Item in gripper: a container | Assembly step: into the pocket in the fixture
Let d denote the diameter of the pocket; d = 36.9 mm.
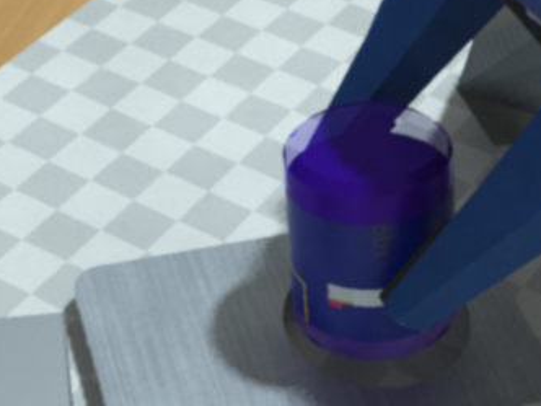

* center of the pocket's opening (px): [376, 317]
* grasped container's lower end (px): [375, 314]
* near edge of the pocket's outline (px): [370, 386]
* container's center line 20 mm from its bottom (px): [371, 229]
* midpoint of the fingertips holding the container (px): [355, 244]
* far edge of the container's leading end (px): [379, 271]
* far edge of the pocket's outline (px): [382, 254]
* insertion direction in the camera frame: [-0.04, 0.86, 0.51]
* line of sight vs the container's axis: 52 degrees
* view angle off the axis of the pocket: 46 degrees
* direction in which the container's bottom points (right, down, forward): [0.06, 0.90, 0.42]
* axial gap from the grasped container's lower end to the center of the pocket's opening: 2.3 mm
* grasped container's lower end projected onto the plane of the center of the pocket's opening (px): [374, 323]

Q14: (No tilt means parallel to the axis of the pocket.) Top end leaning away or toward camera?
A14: away

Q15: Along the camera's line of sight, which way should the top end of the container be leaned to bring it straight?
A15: Toward the camera

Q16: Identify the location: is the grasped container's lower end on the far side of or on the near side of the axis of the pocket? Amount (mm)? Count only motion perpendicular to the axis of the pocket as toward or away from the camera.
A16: 1.7 mm to the near side

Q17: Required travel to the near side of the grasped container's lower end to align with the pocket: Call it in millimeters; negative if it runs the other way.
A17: -1.7

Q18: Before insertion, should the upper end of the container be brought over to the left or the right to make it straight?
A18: right

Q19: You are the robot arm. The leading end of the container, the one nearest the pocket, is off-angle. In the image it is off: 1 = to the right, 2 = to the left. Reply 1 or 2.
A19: 1
